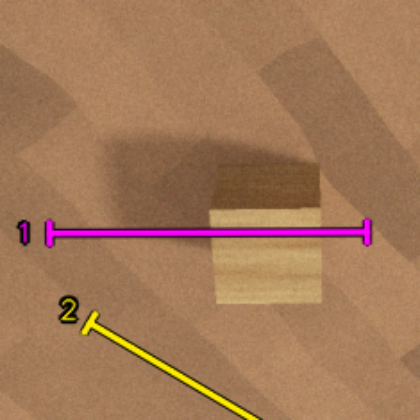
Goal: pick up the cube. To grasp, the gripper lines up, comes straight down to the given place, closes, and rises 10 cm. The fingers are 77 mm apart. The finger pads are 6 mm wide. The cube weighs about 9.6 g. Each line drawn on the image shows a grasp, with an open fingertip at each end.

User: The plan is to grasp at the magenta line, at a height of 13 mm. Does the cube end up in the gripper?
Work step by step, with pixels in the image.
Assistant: Open fingertips: (49, 233) and (367, 232)
Way in: clear.
The fingers overlap it by 12 mm from their tips.
Width at the pads: 24 mm
Once gripped, the pads press on it head-on.
Weight: about 9.6 g
Center of mass: (269, 232), 0 mm horizontally from the middle of where it's gripped
The pads can hold that.
Answer: Yes
